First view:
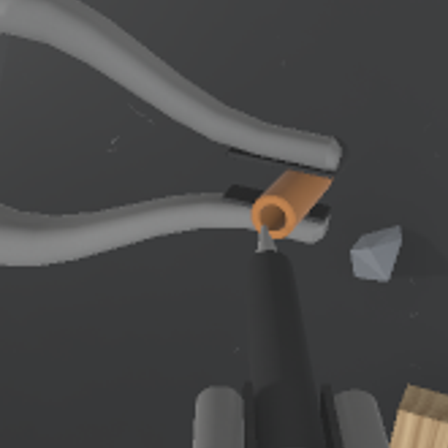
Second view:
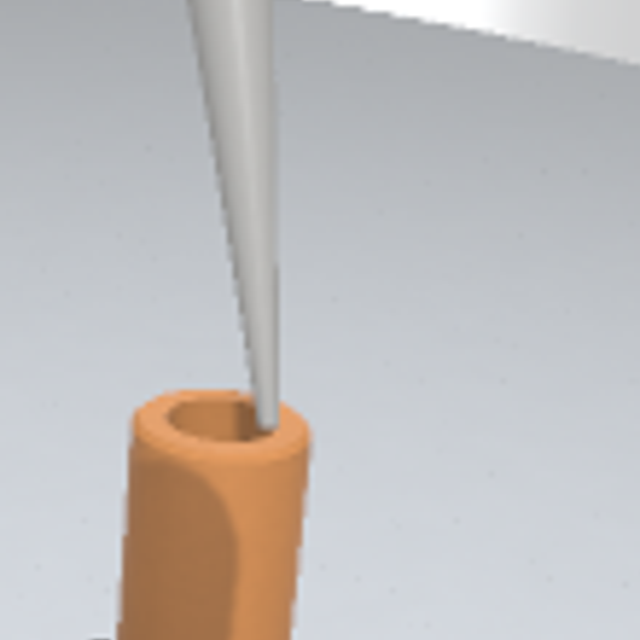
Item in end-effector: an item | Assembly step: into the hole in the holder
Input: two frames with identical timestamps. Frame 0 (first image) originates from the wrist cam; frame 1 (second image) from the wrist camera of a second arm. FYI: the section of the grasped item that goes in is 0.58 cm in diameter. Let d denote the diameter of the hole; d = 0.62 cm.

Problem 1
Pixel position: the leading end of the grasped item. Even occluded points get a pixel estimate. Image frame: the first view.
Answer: [263, 226]

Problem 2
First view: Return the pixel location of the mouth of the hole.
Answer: [272, 217]

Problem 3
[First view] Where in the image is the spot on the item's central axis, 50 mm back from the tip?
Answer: [273, 307]

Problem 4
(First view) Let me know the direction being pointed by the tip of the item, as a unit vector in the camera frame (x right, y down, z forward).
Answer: [0.03, -0.40, 0.91]

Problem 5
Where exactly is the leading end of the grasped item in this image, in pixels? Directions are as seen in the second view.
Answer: [268, 426]

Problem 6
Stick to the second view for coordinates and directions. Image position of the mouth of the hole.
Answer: [222, 420]

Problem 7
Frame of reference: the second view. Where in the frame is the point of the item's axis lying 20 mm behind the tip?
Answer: [236, 60]

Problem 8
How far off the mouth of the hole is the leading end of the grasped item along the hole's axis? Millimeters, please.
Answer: 0.4 mm

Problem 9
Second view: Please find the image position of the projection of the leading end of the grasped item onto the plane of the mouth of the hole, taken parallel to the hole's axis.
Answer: [268, 432]

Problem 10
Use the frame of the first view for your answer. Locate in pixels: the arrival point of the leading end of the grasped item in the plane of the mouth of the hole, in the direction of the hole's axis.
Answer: [264, 226]

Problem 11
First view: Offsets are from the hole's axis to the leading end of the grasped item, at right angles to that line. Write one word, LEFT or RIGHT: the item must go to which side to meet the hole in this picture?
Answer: RIGHT

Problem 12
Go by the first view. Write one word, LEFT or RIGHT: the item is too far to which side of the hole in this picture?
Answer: LEFT

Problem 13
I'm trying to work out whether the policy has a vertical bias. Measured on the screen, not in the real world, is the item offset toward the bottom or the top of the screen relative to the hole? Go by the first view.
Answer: Bottom

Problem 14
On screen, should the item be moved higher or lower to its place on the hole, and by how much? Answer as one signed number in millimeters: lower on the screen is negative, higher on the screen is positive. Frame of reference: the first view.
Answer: +2.2 mm

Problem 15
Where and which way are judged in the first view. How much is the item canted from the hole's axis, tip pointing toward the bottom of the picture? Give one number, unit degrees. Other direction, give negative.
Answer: 5.6

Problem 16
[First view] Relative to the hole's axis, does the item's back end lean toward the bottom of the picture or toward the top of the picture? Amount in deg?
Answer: up, 5.6 degrees

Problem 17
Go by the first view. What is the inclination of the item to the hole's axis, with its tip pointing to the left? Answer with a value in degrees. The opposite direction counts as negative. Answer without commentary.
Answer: 19.7

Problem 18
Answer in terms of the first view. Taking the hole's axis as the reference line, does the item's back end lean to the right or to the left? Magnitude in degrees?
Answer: right, 19.7 degrees

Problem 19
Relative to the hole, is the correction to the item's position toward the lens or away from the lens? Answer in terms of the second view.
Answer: Away from the lens

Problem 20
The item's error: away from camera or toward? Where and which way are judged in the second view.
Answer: Toward the camera.

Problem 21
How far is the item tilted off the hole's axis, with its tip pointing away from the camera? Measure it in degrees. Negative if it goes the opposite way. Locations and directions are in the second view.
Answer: -18.2

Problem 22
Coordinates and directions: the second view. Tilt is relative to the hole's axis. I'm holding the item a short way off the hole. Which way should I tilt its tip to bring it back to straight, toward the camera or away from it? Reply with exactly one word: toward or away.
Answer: away
